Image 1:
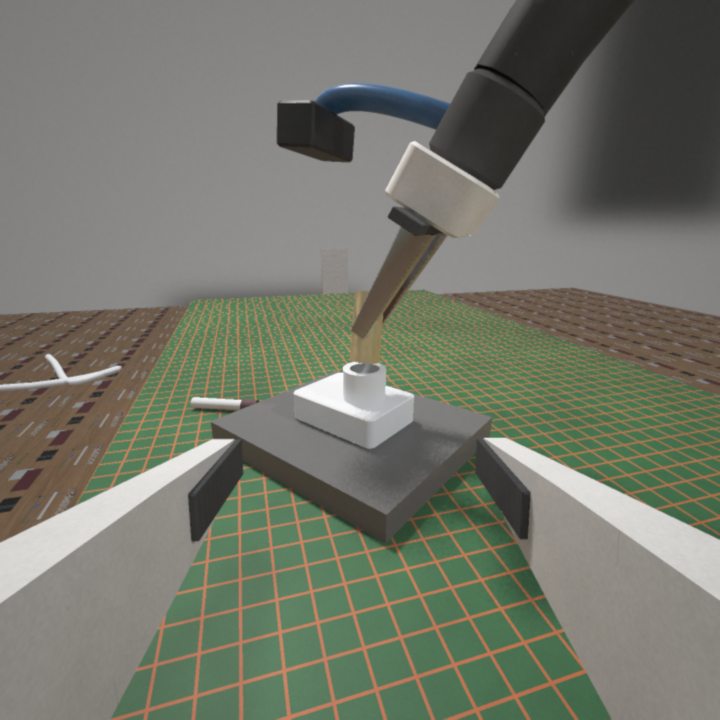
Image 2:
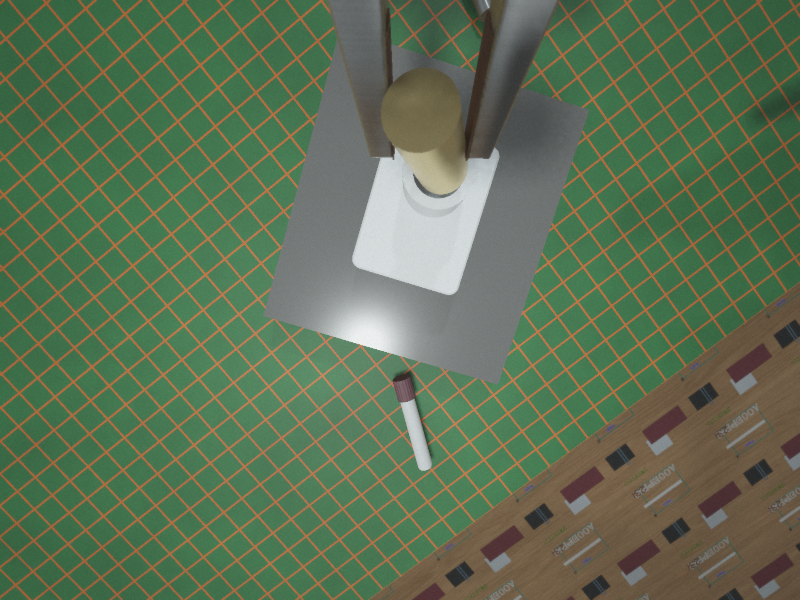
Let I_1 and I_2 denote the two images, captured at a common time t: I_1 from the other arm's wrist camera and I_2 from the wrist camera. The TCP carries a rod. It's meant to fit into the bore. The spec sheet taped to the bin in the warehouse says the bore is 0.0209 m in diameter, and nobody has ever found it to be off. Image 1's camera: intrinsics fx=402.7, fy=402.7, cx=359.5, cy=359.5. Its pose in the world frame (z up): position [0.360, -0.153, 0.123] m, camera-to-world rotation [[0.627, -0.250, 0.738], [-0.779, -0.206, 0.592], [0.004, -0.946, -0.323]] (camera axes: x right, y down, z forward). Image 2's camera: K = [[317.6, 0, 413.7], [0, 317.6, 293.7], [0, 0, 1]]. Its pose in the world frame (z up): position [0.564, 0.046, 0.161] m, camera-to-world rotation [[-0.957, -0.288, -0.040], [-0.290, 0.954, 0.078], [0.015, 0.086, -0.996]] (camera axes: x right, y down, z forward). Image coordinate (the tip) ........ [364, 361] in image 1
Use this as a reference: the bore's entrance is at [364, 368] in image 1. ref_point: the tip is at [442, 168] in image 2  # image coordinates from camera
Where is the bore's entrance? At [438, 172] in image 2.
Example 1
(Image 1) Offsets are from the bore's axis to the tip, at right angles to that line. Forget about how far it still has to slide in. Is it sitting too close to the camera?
Yes
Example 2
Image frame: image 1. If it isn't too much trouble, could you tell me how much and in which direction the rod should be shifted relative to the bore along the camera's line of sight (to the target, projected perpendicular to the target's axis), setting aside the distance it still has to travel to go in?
1 mm away from the camera
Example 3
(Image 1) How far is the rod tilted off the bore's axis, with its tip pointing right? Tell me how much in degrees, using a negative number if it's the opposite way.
-4
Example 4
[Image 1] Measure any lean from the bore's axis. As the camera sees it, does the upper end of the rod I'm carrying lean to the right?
Yes
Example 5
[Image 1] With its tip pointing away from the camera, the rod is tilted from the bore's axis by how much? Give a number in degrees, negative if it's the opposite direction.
-12
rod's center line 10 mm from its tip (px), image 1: [365, 346]
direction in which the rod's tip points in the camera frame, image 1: [-0.08, 0.99, 0.12]
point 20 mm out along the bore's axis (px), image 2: [444, 154]
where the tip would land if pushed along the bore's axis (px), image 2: [440, 172]
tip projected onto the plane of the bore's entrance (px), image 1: [364, 368]
